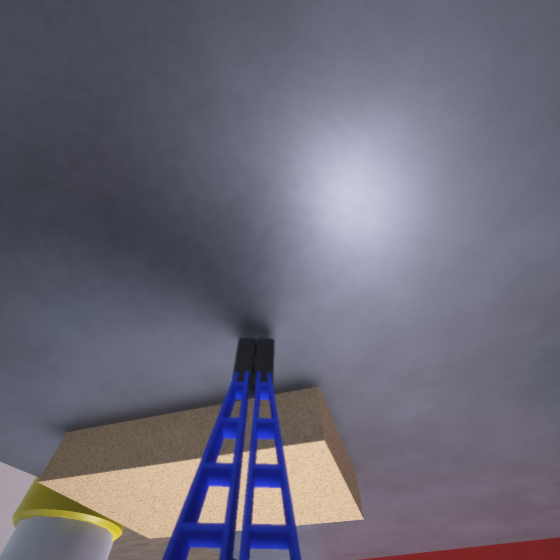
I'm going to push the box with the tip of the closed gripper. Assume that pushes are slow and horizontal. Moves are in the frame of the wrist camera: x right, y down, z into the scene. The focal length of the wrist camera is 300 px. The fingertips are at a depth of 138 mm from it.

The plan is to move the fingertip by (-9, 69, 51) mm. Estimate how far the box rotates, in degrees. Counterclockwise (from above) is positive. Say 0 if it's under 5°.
-14

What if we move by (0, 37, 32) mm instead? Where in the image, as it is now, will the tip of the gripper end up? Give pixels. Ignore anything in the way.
(261, 396)

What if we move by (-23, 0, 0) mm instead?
(207, 344)
